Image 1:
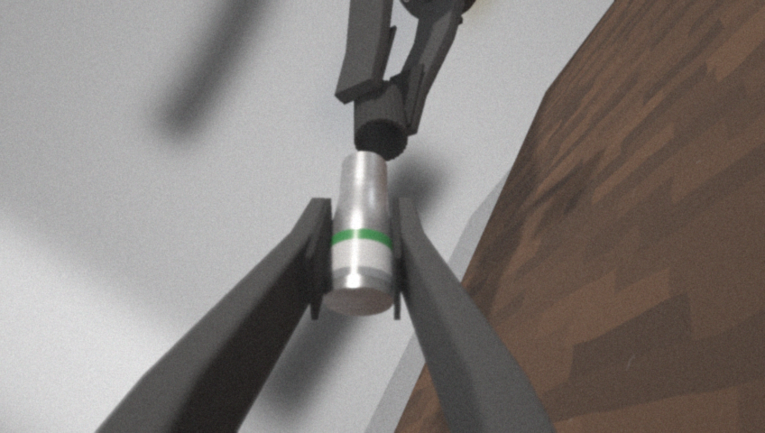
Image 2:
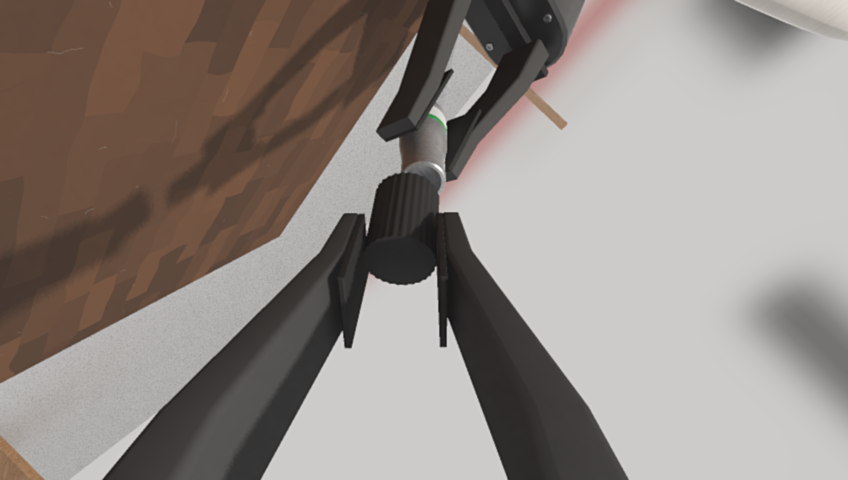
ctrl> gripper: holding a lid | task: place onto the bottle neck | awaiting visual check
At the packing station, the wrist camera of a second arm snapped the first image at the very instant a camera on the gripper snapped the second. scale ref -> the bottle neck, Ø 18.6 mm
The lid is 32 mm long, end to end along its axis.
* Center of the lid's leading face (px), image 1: x=381, y=141
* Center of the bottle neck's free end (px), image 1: x=364, y=167
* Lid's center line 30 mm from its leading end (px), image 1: x=378, y=103
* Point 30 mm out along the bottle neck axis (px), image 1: x=366, y=117
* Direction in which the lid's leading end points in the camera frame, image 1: [0.05, 0.74, -0.67]
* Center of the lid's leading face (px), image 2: x=407, y=198
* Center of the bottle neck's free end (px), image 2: x=422, y=182
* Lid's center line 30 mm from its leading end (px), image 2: x=400, y=257
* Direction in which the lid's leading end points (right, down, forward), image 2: [0.04, -0.71, 0.70]
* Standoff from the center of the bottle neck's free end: 17 mm
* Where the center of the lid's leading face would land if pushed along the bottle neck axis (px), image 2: x=408, y=173
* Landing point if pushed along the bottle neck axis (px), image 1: x=380, y=170
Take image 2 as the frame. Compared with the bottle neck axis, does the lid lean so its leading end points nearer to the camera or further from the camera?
Nearer
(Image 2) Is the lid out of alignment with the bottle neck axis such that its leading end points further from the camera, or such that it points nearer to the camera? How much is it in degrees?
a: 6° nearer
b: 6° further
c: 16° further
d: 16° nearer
a
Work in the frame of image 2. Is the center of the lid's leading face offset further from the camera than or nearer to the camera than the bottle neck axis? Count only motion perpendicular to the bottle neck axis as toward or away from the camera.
Nearer
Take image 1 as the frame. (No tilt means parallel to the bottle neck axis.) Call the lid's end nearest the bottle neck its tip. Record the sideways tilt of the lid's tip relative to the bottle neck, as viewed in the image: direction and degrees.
Right, 3°
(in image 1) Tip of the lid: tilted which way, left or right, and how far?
3° to the right
